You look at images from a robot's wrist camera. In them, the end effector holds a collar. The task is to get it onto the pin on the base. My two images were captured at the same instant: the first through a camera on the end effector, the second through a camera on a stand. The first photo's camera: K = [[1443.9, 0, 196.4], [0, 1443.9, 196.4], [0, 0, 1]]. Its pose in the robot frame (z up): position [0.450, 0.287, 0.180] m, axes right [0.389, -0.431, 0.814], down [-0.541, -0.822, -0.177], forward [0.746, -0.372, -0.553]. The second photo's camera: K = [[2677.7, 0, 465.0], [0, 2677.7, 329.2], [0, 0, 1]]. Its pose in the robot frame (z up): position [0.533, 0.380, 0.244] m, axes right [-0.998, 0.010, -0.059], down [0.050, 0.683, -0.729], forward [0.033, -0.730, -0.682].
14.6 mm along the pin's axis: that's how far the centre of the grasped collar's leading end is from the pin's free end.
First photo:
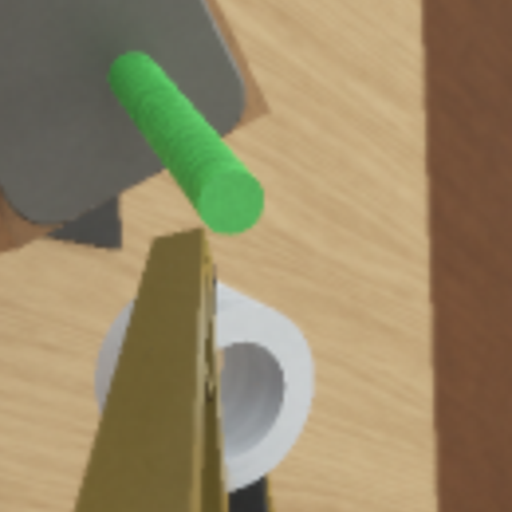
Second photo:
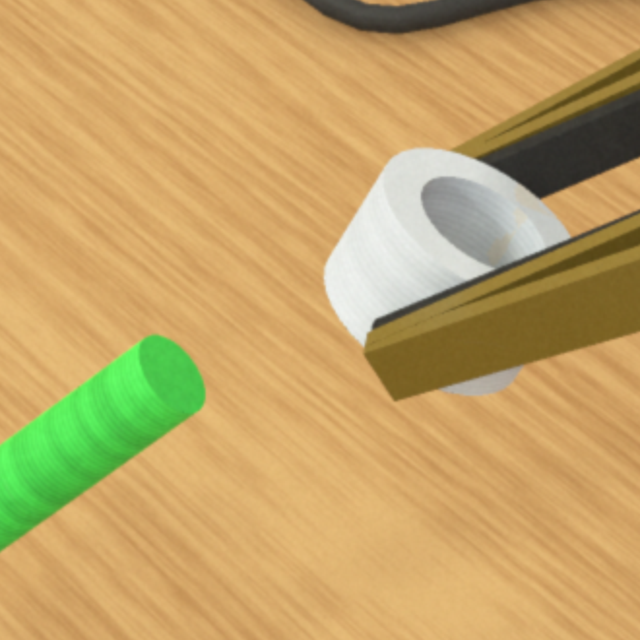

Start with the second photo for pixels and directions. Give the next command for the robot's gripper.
Swing the collar's back end 18.8° toward the bottom of the picture and 5.1° away from the viewer, pivoting on its leading end. Shift the collar 7.9 mm toward the top of the picture and 11.8 mm toward the viewer. Then guide it straight on.
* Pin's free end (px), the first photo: x=231, y=203
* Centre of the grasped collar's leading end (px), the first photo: x=174, y=364
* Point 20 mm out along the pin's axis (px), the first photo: x=284, y=270
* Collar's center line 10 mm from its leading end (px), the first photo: x=231, y=399
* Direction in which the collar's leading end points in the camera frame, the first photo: [-0.53, -0.22, 0.82]
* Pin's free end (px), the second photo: x=172, y=374
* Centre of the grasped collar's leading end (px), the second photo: x=421, y=319
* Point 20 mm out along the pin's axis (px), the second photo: x=353, y=242
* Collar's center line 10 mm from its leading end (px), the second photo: x=481, y=227
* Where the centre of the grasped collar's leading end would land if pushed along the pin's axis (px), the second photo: x=293, y=408
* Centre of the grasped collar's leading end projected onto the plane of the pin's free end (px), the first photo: x=146, y=307
